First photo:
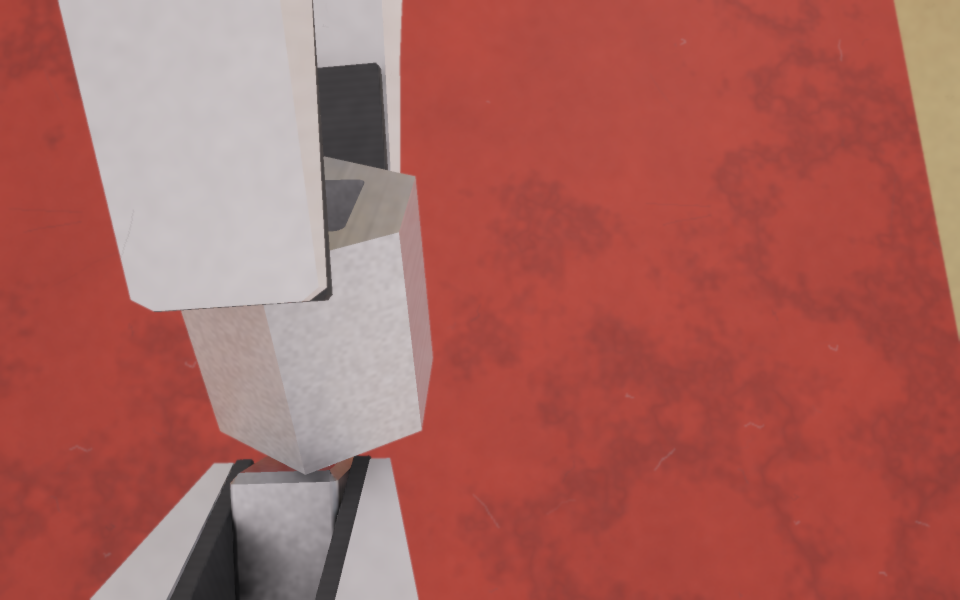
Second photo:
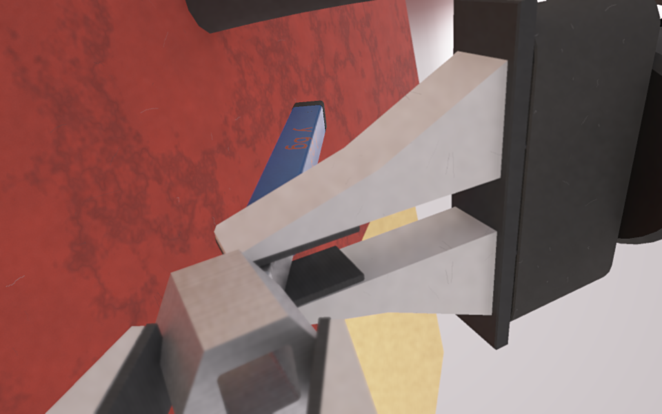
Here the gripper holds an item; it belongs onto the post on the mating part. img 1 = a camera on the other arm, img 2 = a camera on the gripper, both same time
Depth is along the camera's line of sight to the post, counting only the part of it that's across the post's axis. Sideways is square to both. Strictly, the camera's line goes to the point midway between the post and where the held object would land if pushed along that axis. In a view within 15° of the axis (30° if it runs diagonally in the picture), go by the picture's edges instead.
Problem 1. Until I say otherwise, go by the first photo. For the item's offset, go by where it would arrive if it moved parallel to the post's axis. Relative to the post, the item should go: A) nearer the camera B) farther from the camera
A

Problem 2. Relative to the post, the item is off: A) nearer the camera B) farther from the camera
B

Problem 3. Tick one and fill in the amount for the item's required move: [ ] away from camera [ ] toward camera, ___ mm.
Toward camera, 2.8 mm

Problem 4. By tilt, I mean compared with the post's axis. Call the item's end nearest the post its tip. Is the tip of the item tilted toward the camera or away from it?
away

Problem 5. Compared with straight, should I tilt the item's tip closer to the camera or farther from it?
Closer to the camera.

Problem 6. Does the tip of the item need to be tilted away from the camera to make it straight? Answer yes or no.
no

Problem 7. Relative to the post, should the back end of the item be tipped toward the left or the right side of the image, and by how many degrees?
Toward the right side, 7 degrees

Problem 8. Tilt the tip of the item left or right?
Left

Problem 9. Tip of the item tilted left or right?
Right

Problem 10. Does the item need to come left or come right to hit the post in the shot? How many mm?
Left, 4.5 mm

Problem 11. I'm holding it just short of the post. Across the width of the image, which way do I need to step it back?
To the left.

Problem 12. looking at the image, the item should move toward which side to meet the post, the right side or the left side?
the left side
